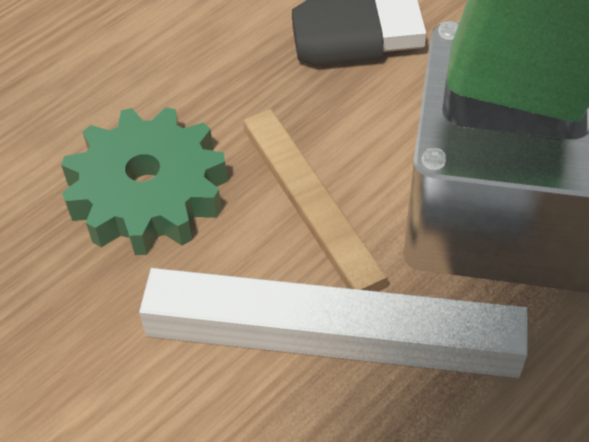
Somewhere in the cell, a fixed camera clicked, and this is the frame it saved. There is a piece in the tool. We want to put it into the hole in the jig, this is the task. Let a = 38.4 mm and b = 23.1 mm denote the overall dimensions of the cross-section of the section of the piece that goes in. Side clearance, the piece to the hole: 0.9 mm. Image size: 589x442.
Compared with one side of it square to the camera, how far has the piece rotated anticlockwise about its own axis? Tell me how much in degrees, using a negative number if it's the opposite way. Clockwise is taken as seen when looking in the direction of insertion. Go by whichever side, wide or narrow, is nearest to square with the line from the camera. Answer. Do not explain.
14
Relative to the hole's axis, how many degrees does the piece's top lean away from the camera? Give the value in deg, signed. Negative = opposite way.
7
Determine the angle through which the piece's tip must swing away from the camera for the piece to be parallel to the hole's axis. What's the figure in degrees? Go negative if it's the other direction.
7
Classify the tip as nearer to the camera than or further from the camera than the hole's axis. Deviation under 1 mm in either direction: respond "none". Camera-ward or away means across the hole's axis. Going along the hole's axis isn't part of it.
Nearer
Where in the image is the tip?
(515, 81)
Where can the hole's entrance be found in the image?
(517, 98)
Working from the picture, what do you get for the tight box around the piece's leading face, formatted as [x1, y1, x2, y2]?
[447, 41, 580, 124]
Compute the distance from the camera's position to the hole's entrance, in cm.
30.0 cm
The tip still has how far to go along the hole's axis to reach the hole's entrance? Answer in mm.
13.5 mm
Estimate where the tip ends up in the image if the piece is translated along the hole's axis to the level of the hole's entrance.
(508, 114)
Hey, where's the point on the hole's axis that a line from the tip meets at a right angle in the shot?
(525, 65)
